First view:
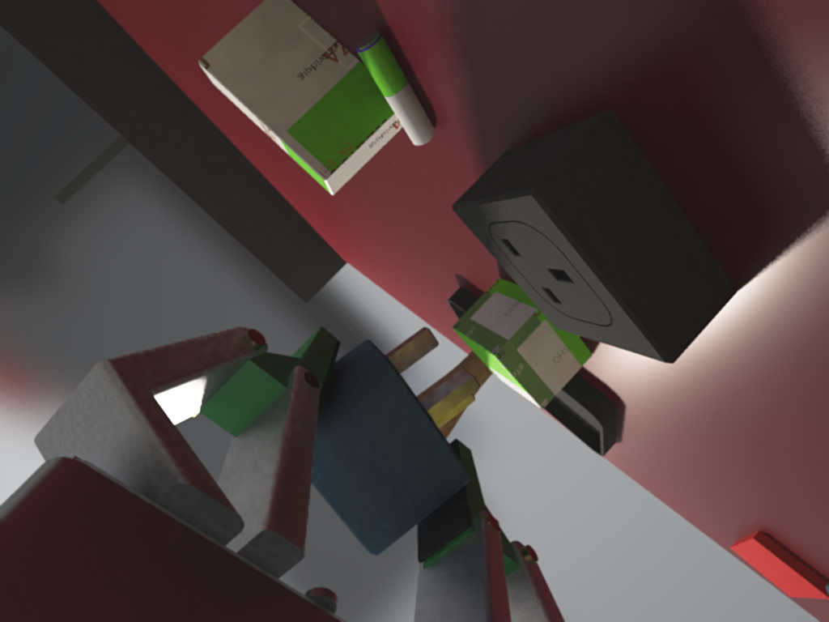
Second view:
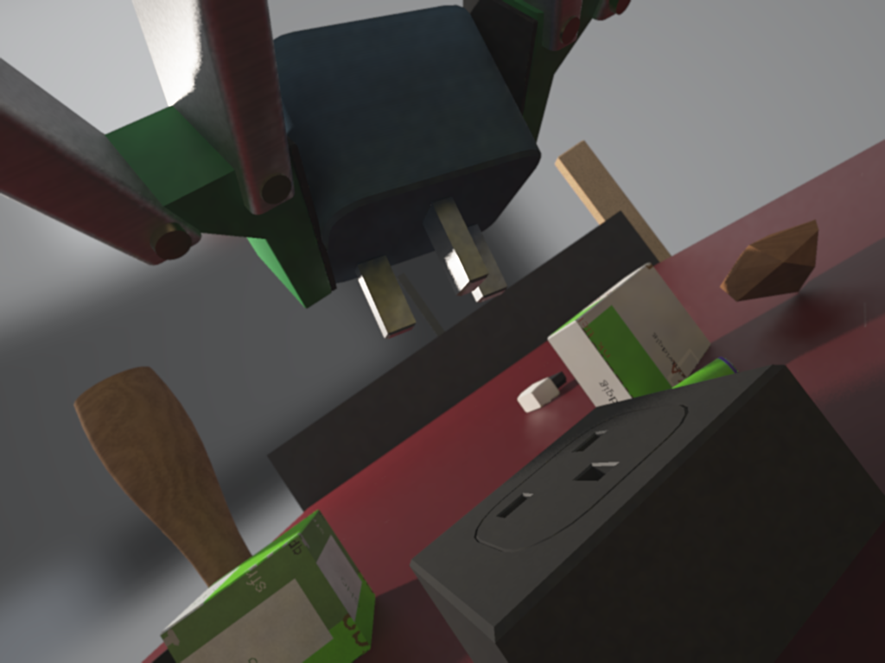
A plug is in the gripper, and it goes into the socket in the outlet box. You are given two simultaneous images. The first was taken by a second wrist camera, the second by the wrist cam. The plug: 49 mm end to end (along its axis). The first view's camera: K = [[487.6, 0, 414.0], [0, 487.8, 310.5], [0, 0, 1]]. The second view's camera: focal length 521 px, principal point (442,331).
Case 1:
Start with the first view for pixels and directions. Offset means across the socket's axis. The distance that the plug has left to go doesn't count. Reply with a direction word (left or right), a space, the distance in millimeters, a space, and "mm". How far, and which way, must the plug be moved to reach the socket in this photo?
left 1.5 mm

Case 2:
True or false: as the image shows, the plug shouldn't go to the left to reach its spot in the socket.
False

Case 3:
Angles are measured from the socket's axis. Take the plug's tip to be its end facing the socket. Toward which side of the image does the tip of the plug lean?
Right

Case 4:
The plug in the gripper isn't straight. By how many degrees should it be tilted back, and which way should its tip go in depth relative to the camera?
5°, tip toward the camera

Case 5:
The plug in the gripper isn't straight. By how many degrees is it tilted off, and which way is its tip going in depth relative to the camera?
5°, tip away from the camera

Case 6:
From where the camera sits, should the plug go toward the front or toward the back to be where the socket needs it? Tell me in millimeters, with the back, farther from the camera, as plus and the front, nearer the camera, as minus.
+3.0 mm

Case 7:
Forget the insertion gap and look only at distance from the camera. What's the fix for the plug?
Move it away from the camera.

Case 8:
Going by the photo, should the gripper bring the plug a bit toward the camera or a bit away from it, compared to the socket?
A bit away from the camera, 3.0 mm.
